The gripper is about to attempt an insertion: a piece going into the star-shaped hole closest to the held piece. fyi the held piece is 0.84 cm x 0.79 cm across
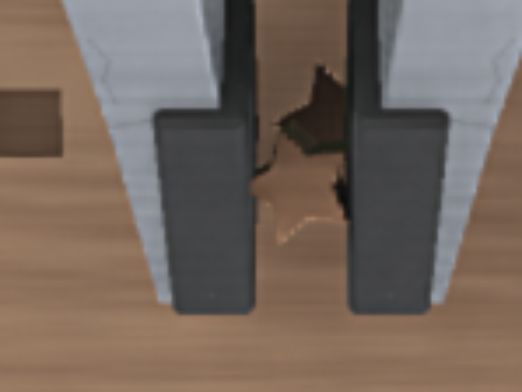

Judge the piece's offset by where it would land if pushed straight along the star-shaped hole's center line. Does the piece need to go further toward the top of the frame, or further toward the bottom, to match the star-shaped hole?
Further toward the top
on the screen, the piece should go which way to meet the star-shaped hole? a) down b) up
b
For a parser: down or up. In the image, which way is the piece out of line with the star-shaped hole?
down
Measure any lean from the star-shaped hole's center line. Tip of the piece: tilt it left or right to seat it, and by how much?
Left by 2°
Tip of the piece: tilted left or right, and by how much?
Right by 2°
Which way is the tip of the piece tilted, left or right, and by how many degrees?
Right, 2 degrees
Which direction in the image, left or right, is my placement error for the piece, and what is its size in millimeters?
Left, 2 mm
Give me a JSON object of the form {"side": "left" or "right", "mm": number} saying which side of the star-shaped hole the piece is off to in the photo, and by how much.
{"side": "left", "mm": 2}
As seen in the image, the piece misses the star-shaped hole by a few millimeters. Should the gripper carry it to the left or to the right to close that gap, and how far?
To the right, 2 mm
